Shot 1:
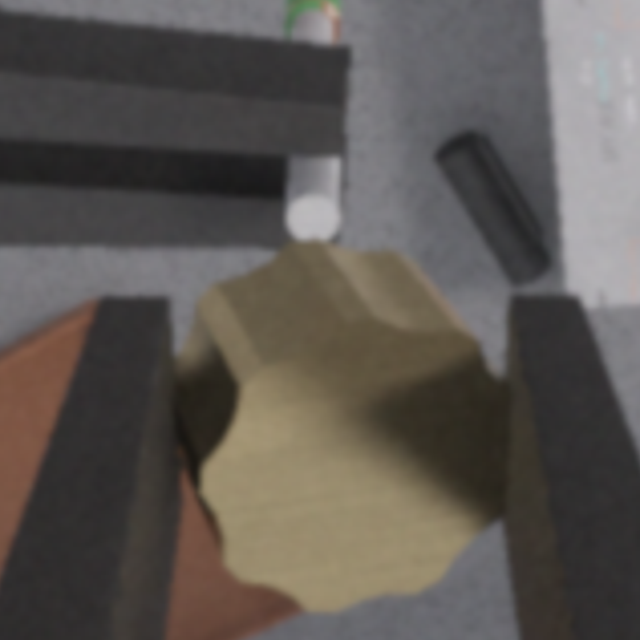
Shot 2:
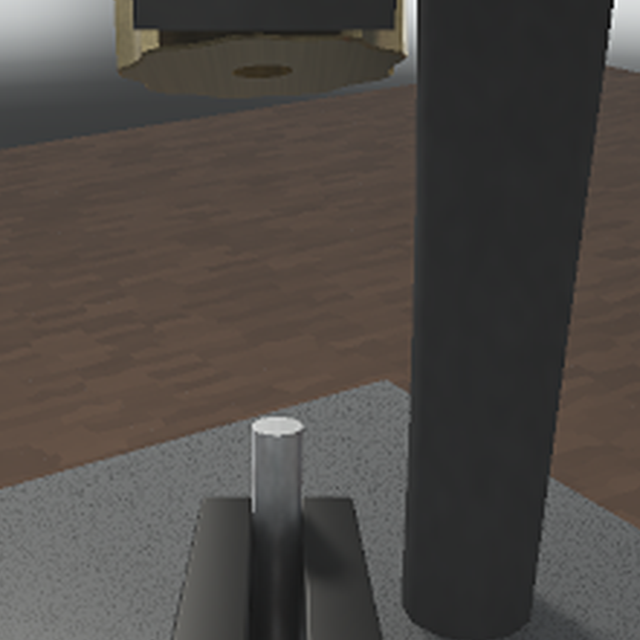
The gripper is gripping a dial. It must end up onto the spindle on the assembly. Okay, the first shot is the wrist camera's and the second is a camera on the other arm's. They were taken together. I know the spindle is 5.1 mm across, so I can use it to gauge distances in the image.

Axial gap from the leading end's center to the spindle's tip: 33.0 mm
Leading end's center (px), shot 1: (312, 378)
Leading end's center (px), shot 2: (262, 71)
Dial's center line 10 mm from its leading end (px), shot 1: (350, 439)
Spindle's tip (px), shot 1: (313, 219)
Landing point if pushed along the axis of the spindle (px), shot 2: (263, 426)
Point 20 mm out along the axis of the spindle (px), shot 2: (277, 222)

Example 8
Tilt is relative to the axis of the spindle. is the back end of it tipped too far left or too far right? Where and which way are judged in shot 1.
right

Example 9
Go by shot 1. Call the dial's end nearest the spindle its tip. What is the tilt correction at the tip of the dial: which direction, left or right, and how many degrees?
Right, 17°
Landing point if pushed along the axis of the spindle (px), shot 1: (311, 206)
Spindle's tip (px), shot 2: (277, 425)

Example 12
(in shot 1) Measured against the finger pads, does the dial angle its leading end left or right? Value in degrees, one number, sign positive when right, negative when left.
-17

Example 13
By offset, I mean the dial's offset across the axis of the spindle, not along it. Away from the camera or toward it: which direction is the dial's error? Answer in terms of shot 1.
Toward the camera.
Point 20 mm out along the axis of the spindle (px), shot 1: (314, 316)
